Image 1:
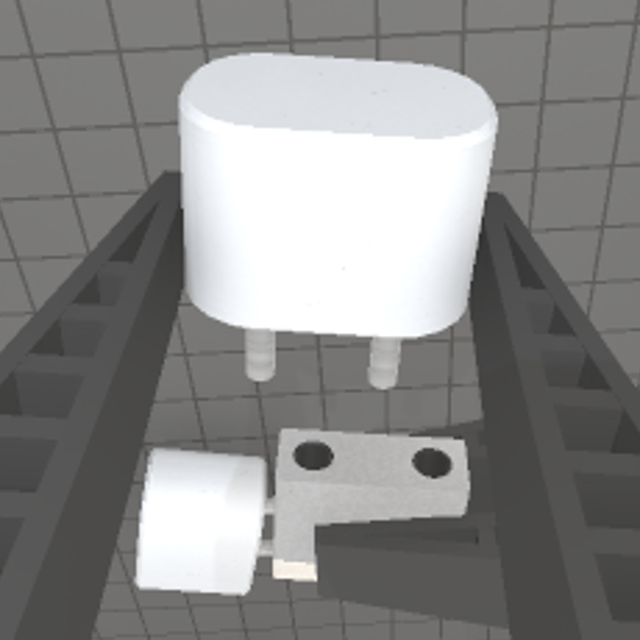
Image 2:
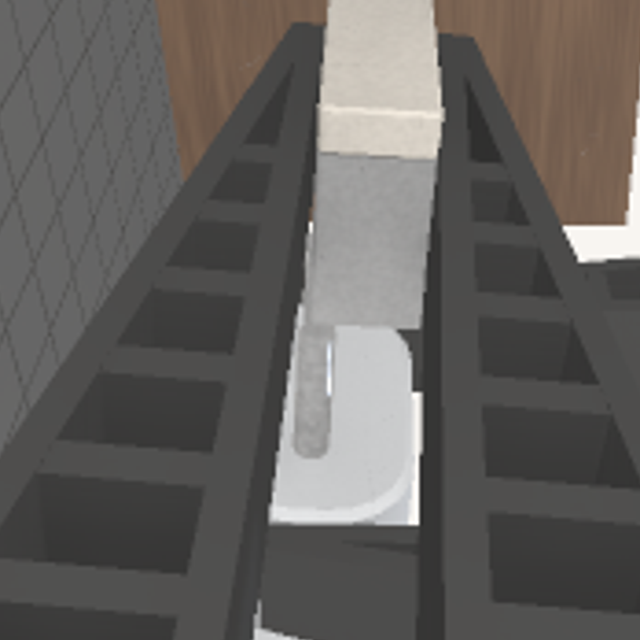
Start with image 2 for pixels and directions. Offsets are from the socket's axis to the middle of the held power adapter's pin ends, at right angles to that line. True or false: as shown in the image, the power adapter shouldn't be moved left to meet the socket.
True

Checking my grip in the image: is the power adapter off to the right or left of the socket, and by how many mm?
Left, 4.9 mm

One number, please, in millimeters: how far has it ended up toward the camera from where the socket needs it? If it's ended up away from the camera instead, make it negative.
-9.0 mm

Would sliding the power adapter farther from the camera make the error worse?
Yes
